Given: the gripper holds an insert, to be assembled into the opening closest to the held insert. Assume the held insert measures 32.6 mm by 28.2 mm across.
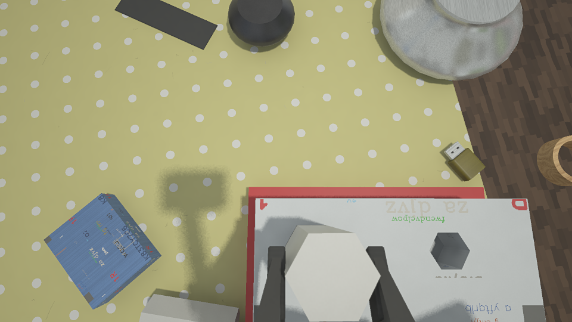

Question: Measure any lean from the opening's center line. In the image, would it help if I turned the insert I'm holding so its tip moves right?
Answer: Yes
